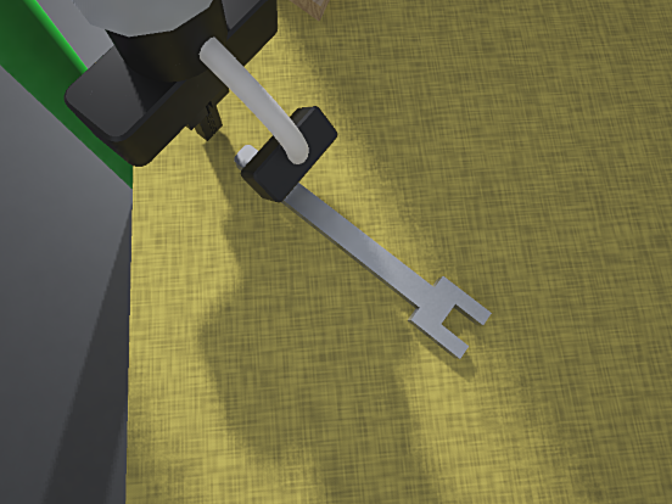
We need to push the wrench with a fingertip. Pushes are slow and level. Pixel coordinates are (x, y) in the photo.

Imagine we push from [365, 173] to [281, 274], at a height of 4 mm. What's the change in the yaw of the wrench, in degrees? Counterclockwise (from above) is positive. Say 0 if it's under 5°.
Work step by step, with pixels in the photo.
In the photo, it goes mostly down.
The center of mass is at [362, 249].
The push's line passes left of the center of mass.
Pushing down, left of the center of mass, turns it counterclockwise.
Answer: 36
